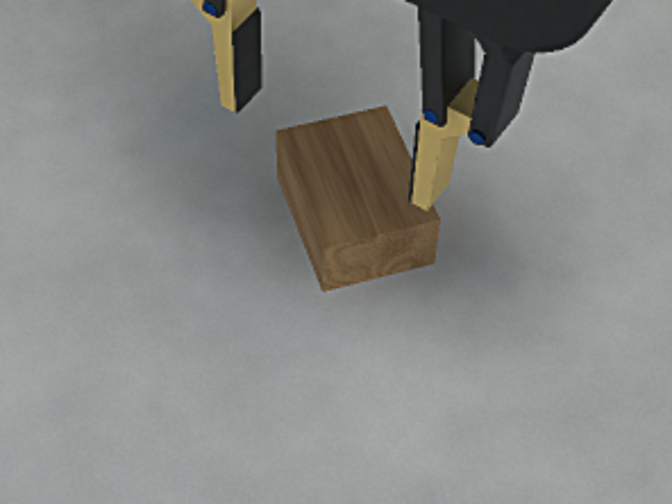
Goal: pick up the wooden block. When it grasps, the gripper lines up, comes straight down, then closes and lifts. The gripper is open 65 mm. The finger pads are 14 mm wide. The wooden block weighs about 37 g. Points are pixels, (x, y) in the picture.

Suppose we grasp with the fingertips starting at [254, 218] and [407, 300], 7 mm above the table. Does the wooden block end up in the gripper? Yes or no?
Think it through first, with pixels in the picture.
Way in: clear.
The fingers overlap it by 19 mm from their tips.
They meet a corner or a slope.
That's too steep for friction to hold.
Answer: No
